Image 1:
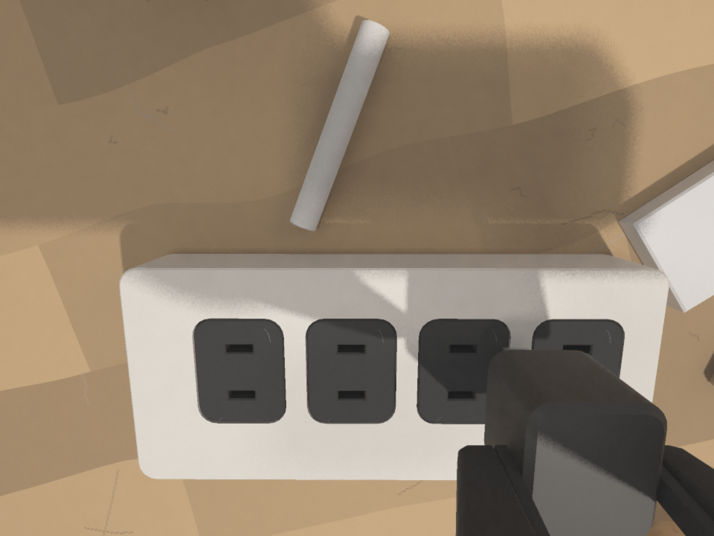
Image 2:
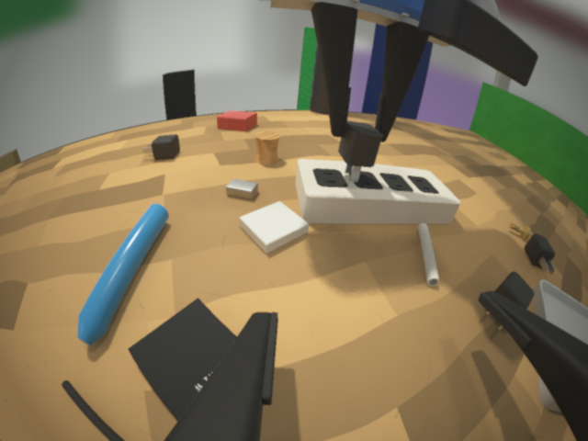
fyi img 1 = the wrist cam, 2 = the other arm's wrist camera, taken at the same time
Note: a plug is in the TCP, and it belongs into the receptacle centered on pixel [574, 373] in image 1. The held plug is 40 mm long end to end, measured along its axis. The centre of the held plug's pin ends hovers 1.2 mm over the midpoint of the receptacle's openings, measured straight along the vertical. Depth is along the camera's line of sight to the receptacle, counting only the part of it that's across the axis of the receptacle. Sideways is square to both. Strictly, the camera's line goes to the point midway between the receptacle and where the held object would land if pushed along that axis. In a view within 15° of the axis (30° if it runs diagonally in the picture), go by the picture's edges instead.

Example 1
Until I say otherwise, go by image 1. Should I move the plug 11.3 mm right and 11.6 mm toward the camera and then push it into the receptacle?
No. That move goes the wrong way. Move the plug 11.3 mm right and 11.6 mm away from the camera. Then guide it straight in.
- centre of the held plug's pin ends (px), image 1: (513, 373)
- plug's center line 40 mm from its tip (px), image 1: (594, 477)
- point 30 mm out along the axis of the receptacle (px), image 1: (652, 442)
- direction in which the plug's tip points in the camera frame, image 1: [0.02, -0.18, 0.98]
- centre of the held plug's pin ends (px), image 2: (350, 177)
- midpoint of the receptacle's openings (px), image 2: (329, 177)
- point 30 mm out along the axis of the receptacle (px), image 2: (336, 139)
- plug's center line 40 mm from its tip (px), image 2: (363, 127)
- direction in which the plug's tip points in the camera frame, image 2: [-0.10, 0.77, 0.63]
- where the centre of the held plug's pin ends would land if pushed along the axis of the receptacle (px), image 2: (350, 178)
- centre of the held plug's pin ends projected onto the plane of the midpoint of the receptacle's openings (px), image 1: (511, 371)
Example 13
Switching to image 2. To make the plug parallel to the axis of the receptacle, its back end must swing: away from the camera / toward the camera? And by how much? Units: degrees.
0°
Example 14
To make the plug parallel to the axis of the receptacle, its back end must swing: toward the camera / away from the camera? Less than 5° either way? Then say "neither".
neither
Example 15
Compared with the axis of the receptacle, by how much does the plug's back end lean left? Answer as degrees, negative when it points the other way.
-1
